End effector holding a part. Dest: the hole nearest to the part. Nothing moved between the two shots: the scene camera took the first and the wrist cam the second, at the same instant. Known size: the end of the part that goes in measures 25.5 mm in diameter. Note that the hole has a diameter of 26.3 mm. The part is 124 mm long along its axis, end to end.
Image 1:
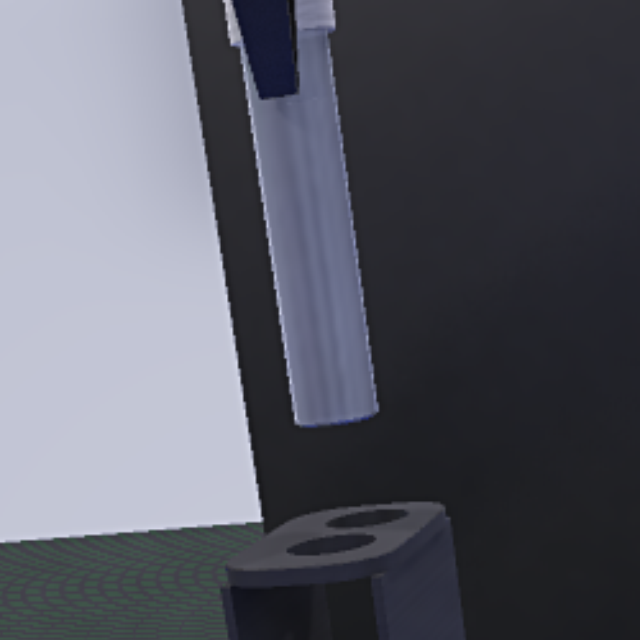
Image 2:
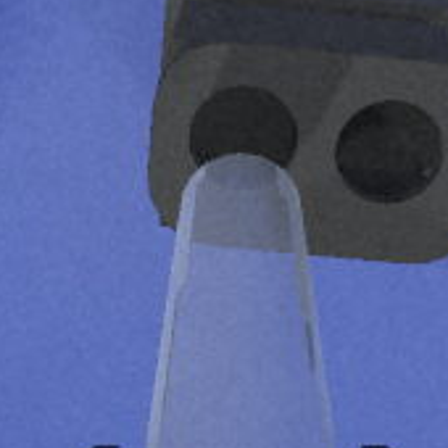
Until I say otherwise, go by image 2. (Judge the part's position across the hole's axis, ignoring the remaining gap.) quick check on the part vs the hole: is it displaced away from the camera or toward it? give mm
away from the camera, 5 mm
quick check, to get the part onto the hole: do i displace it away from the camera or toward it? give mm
toward the camera, 5 mm
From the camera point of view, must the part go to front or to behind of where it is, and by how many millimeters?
To front, 5 mm
